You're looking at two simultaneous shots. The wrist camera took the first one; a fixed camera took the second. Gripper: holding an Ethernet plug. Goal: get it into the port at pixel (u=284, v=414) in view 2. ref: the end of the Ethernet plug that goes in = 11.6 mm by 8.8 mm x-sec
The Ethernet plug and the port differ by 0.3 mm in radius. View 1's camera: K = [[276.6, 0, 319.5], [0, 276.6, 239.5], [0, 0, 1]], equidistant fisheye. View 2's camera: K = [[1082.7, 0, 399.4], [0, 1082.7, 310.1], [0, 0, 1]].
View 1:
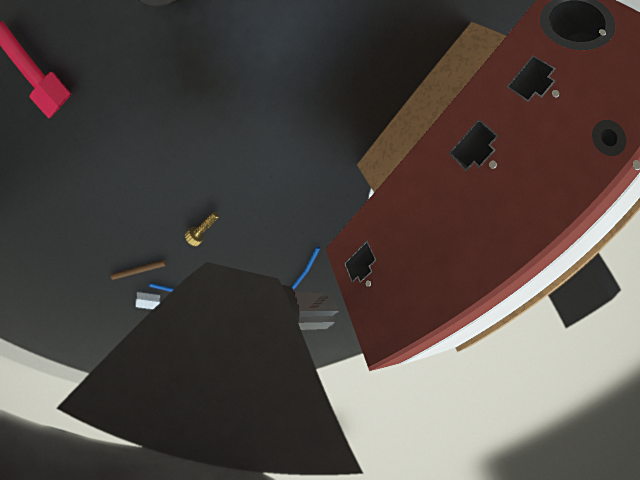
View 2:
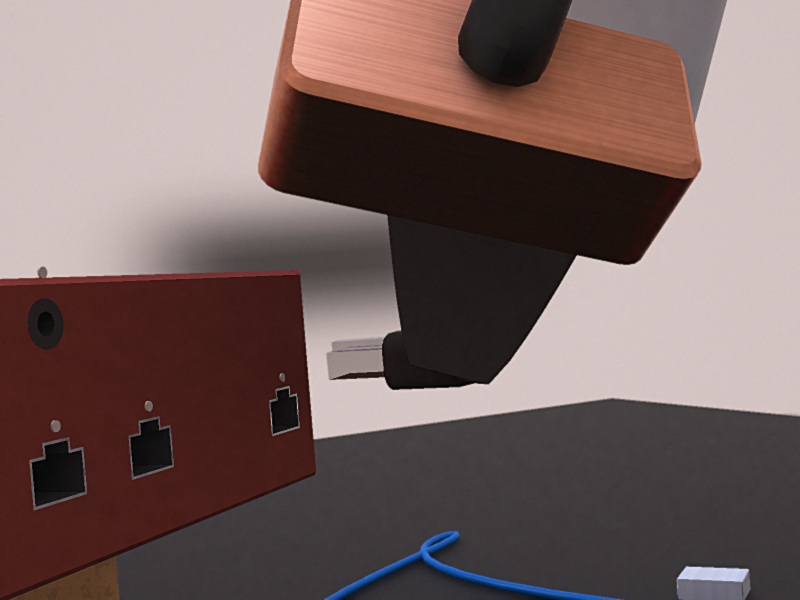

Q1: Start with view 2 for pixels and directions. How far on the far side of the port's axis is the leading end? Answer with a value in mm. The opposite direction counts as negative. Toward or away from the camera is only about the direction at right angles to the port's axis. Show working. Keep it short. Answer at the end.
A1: View 2: leading end at x=337, y=363, port at x=284, y=414
View 1: leading end at x=326, y=310, port at x=359, y=261
Let g be the gap along the axis, d the offset away from view 2's camera, and s the offset downward in view 2
s ≈ -11.7 mm
In view 2 it looks 13.1 mm out along the axis: 0.87 g + 0.49 d + 0.01 s = 13.1
In view 1 it looks 17.9 mm across the axis (down is positive): 0.58 d - 0.81 s = 17.9
Solving: g = 7.0 mm, d = 14.5 mm
Answer: 14.5
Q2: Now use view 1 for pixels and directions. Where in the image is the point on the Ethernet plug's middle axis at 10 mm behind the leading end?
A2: x=301, y=310
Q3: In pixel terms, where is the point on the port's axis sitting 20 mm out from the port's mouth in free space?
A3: x=309, y=255
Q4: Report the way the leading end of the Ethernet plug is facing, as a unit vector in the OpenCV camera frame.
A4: [0.81, 0.15, 0.57]
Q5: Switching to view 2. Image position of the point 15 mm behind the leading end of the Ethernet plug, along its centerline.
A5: x=393, y=360
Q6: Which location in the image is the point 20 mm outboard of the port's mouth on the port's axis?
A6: x=362, y=411
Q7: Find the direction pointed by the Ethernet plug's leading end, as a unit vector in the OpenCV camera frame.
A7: [-0.92, 0.07, 0.39]
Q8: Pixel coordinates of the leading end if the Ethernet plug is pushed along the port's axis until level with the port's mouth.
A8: x=311, y=364
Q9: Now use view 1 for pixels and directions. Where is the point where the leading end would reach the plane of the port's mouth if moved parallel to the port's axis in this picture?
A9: x=342, y=310
